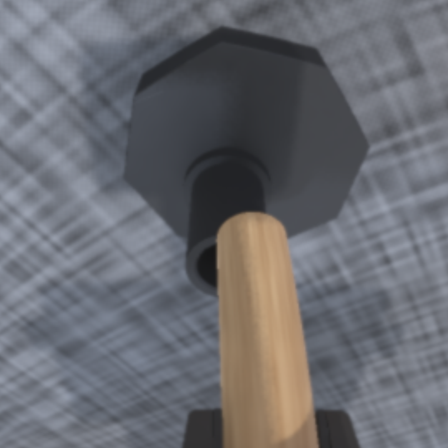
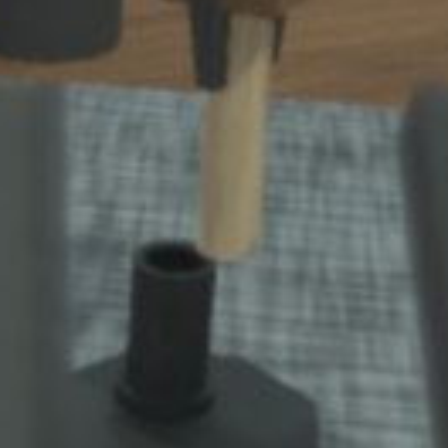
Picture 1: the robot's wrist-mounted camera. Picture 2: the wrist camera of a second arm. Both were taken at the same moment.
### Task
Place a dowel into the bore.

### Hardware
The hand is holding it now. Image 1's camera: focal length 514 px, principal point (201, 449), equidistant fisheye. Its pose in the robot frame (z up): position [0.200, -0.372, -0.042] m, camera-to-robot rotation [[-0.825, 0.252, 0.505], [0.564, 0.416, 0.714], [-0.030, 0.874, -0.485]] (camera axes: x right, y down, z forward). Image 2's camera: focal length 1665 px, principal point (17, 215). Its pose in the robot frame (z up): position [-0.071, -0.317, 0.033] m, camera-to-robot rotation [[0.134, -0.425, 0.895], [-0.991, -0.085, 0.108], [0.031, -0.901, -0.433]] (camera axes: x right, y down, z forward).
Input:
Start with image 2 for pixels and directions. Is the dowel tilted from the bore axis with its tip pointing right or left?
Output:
right

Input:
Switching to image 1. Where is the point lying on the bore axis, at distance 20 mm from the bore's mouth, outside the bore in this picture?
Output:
(228, 340)

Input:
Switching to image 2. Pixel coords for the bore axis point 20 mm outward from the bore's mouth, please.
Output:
(182, 169)

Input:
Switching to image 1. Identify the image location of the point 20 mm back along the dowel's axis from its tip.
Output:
(260, 324)

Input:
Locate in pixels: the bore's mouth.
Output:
(228, 268)

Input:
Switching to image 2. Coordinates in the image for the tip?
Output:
(227, 246)

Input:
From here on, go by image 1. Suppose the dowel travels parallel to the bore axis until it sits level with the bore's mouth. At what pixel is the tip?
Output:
(249, 210)

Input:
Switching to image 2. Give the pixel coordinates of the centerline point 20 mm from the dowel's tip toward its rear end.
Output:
(232, 154)

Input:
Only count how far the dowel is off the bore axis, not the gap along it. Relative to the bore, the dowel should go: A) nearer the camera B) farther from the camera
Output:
B

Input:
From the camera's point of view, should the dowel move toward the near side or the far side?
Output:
Toward the far side.

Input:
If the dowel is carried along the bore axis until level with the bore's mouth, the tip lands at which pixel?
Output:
(223, 287)

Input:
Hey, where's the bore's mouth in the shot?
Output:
(175, 258)

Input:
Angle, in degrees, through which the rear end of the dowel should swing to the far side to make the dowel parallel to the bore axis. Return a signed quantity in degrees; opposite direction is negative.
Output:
1

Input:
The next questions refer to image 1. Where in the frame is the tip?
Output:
(251, 239)
